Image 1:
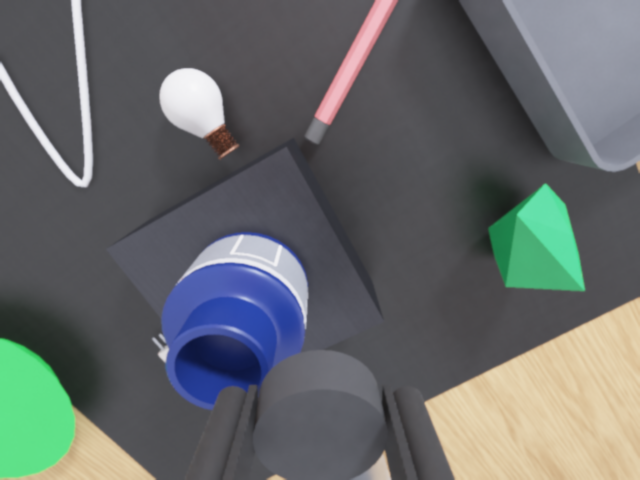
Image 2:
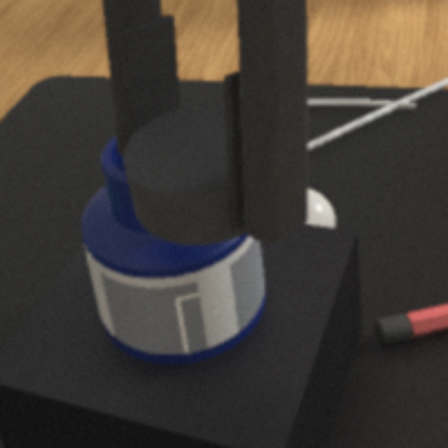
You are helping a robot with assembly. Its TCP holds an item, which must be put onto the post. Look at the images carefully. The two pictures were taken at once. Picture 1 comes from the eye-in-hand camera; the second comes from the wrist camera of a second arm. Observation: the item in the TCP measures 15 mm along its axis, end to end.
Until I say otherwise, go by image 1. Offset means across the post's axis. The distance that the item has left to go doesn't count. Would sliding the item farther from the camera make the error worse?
Yes
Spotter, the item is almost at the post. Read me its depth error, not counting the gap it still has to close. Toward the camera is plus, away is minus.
-1.2 mm
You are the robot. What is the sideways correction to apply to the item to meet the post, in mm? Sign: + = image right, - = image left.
-32.0 mm
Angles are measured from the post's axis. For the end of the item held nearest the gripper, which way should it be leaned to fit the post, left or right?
left
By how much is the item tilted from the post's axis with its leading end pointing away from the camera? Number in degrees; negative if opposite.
-2.6
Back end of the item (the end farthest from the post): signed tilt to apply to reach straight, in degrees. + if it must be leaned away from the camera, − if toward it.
-2.6°
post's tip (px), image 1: (218, 371)
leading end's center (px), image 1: (319, 397)
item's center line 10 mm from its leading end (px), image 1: (320, 424)
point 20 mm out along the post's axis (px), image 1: (198, 423)
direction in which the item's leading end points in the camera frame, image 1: [-0.03, -0.39, 0.92]
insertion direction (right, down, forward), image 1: [0.00, -0.34, 0.94]
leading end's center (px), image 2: (206, 195)
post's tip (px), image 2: (157, 148)
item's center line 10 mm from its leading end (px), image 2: (200, 163)
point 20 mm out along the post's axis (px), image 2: (146, 87)
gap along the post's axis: 2.9 mm
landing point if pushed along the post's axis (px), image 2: (207, 204)
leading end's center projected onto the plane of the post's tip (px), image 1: (319, 390)
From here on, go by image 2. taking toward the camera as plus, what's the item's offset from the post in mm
+30.0 mm
